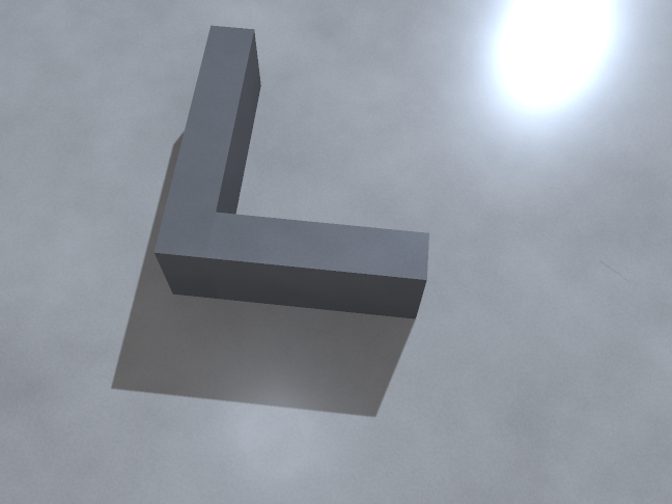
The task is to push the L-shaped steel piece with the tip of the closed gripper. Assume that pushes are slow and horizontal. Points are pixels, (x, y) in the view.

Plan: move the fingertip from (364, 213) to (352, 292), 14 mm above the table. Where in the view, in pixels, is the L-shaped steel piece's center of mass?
(256, 201)

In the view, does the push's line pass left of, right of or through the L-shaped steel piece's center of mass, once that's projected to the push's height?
Right of it

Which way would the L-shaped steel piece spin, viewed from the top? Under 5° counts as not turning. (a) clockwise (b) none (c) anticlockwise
a
